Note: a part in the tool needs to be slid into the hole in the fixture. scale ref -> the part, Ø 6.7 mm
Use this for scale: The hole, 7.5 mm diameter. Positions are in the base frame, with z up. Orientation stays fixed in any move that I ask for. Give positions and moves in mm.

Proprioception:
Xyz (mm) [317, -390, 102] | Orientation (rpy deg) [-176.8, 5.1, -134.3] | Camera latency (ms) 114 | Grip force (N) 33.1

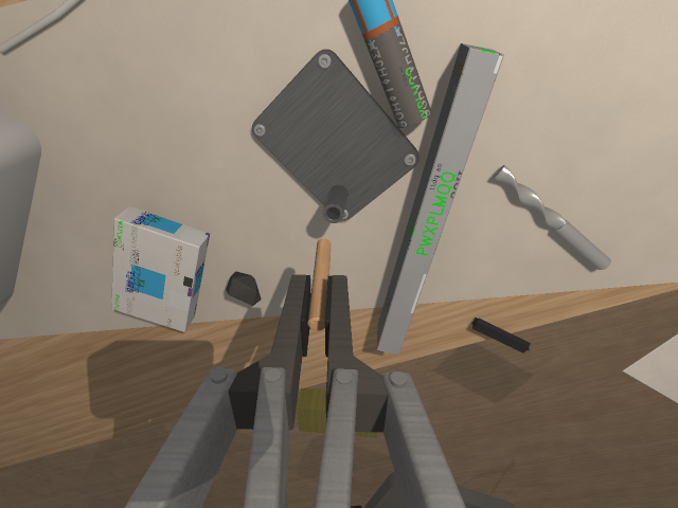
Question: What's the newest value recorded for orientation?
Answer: [-176.8, 5.1, -134.3]
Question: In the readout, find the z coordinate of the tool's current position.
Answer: 102
